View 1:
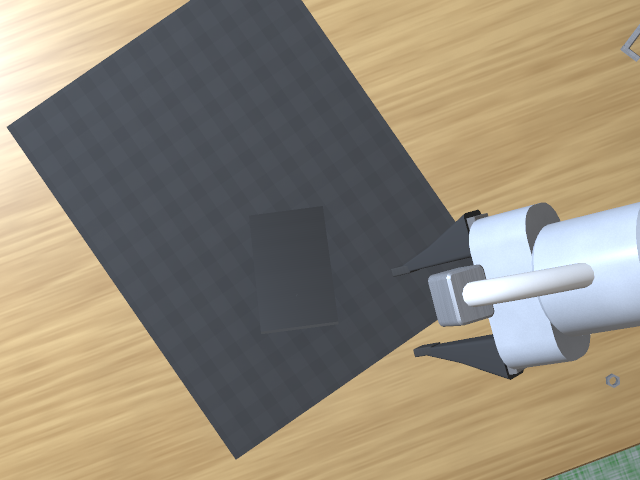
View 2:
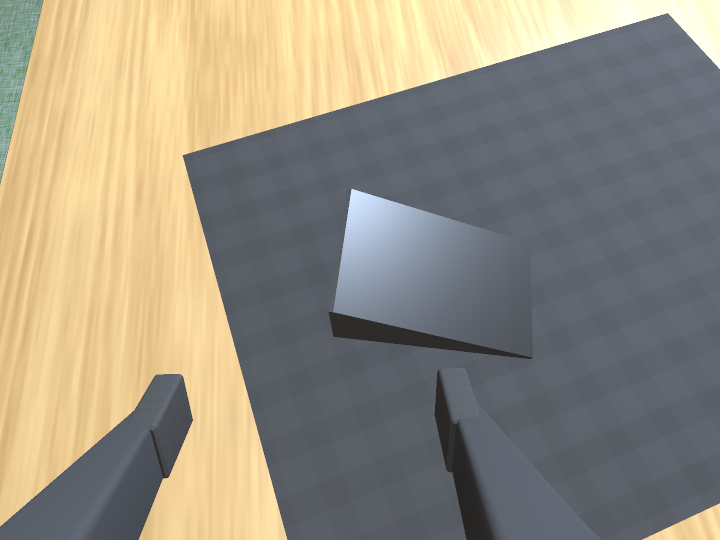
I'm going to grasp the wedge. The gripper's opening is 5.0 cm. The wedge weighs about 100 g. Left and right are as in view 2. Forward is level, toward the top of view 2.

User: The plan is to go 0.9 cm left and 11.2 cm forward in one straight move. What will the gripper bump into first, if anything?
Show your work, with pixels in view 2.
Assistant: Path of the gripper's tip: (312, 394) to (296, 12)
Height above the table: 12.1 cm to 12.1 cm
Nothing is in the way.
Answer: Nothing
